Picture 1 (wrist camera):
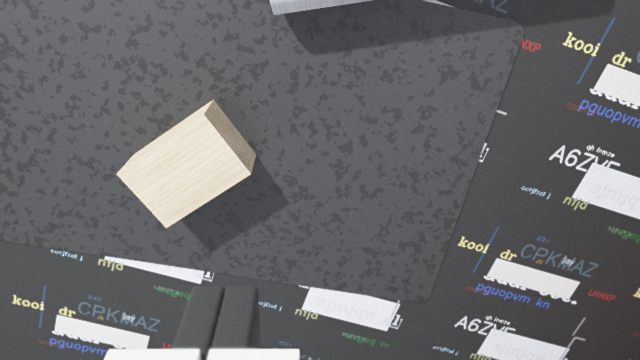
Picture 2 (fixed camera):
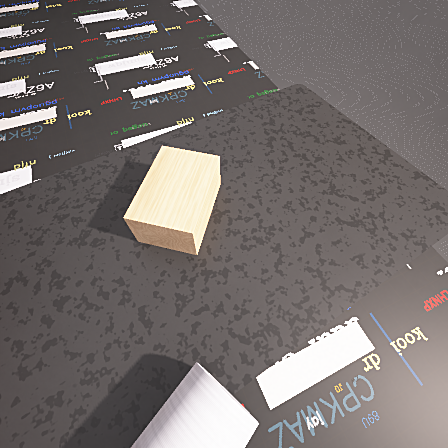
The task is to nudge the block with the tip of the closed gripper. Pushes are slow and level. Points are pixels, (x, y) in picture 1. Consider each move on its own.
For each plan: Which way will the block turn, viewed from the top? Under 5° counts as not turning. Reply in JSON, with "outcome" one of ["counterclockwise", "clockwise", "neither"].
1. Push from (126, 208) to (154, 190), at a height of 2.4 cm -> {"outcome": "neither"}
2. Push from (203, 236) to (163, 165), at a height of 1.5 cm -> {"outcome": "clockwise"}
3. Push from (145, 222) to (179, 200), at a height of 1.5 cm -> {"outcome": "counterclockwise"}
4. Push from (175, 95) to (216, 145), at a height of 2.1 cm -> {"outcome": "clockwise"}
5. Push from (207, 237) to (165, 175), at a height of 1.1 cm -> {"outcome": "clockwise"}
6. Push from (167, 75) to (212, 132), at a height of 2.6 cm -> {"outcome": "clockwise"}
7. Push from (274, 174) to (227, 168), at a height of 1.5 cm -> {"outcome": "counterclockwise"}
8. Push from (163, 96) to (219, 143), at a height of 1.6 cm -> {"outcome": "clockwise"}
